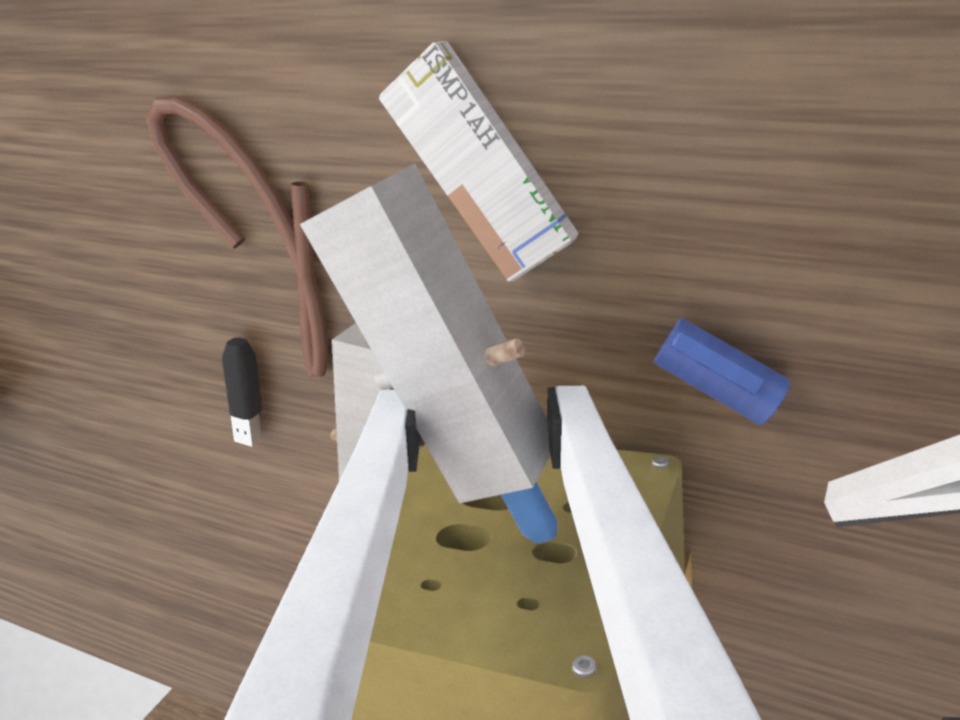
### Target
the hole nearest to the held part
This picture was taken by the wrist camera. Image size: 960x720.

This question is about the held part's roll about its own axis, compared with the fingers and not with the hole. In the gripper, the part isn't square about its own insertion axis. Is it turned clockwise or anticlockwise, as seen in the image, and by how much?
clockwise, 26°

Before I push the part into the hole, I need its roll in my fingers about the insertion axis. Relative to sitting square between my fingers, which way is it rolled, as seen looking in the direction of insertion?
Clockwise

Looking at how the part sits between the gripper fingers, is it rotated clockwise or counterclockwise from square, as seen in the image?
Clockwise

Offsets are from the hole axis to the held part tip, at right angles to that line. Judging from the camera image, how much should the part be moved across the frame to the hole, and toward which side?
2 mm toward the right

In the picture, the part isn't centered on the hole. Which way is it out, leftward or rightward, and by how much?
Leftward, 2 mm

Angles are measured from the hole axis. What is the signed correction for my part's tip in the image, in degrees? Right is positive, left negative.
-19°

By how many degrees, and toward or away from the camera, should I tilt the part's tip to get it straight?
7 degrees, away from the camera.

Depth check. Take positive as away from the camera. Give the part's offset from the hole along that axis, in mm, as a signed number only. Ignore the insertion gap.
-3
